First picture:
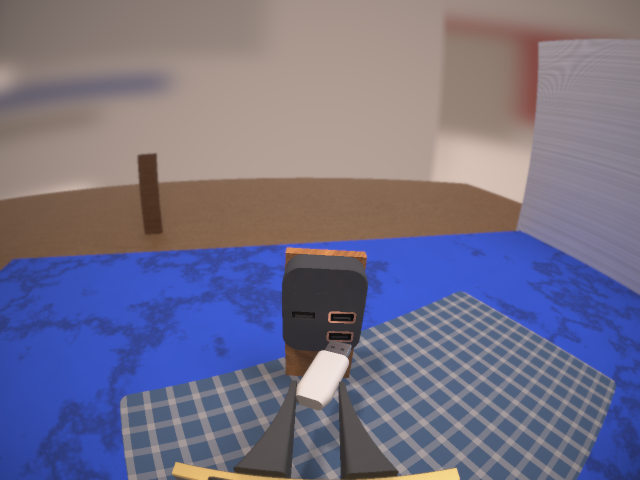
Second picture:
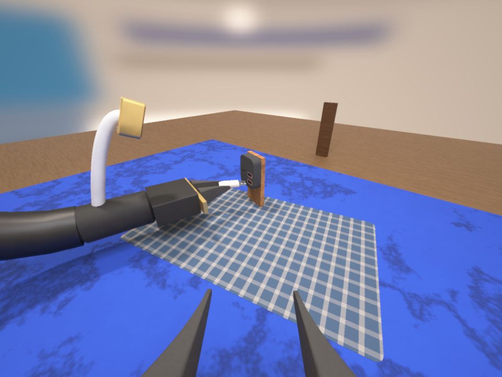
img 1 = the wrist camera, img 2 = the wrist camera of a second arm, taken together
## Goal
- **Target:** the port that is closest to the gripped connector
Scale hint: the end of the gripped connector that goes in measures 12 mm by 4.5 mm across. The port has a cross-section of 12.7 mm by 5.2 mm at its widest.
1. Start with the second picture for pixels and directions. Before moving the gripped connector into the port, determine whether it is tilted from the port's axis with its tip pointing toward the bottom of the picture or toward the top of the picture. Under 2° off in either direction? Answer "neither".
down
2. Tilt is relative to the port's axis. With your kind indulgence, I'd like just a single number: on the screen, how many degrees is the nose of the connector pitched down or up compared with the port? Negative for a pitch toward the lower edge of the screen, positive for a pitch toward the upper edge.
-11°
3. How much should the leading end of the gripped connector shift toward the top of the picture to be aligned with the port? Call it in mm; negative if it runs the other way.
-1.0
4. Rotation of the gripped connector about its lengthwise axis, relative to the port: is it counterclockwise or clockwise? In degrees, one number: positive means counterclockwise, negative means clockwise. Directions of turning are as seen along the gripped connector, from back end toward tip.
2
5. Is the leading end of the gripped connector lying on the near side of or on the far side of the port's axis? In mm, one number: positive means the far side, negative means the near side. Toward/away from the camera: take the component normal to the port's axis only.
-0.5
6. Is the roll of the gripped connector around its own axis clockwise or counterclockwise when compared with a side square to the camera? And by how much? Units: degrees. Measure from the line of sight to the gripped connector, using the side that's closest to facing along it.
Hard to tell from this view: probably between 56° clockwise and 10° counterclockwise. A closer look or another angle would help.
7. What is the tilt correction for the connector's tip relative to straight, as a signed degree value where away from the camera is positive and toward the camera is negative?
+18°
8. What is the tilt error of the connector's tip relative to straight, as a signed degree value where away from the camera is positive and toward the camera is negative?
-18°
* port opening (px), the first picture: [339, 336]
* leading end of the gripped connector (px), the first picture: [340, 345]
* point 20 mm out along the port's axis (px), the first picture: [341, 360]
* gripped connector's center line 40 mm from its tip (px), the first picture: [312, 396]
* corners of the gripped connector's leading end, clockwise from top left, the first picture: [330, 339], [351, 344], [351, 350], [330, 345]
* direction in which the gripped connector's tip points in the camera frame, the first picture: [0.36, -0.30, 0.88]
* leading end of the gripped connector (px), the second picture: [245, 183]
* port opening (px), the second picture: [249, 182]
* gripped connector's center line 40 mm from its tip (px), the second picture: [221, 184]
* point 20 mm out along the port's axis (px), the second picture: [239, 185]
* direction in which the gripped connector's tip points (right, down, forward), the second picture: [0.98, -0.09, 0.20]
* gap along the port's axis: 8.9 mm
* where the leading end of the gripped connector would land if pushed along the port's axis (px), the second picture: [249, 181]
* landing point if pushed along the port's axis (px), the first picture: [340, 335]
